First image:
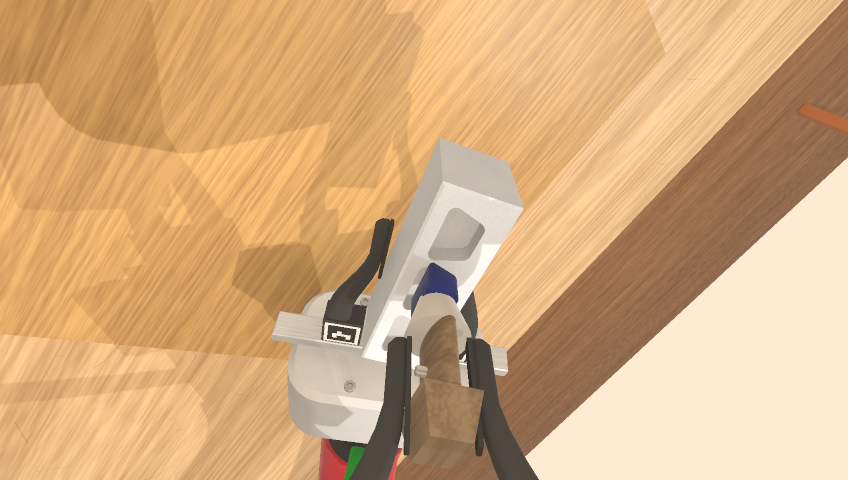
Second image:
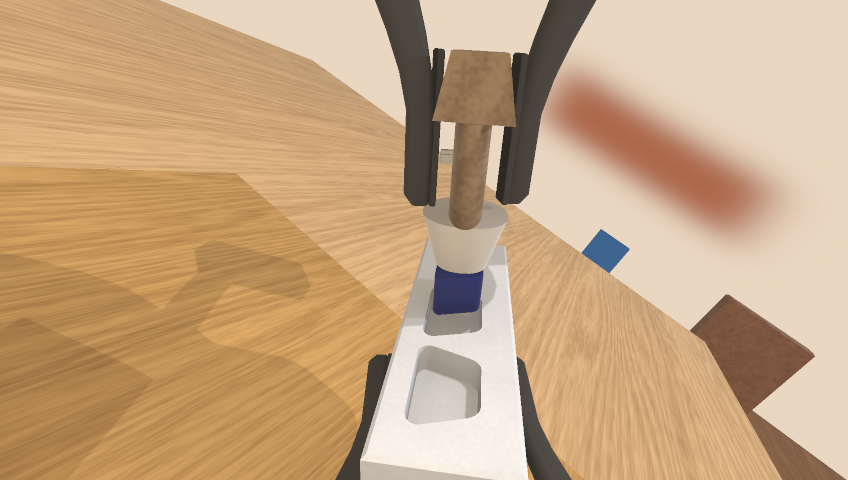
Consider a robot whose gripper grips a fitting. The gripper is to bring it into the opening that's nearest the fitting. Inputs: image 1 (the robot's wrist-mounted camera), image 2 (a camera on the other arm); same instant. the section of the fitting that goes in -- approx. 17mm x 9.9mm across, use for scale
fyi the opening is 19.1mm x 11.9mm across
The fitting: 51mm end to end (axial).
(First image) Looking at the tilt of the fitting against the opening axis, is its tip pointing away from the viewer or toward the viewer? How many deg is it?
0°

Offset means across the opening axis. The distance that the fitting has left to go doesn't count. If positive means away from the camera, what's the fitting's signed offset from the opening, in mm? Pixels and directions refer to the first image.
-4.1 mm

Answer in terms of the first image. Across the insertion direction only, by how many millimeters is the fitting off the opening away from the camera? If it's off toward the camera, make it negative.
-4.1 mm
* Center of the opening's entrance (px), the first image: [428, 292]
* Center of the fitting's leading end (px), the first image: [435, 285]
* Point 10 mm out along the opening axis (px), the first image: [429, 316]
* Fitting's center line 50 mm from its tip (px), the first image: [441, 450]
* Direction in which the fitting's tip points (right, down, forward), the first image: [-0.01, -0.62, 0.79]
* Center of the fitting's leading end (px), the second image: [457, 296]
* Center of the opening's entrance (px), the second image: [454, 311]
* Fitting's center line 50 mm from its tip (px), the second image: [480, 54]
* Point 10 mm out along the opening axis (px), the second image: [458, 270]
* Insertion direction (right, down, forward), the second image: [-0.05, 0.90, 0.43]
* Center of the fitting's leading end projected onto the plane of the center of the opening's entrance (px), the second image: [457, 300]
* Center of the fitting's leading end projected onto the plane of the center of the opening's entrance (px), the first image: [435, 282]
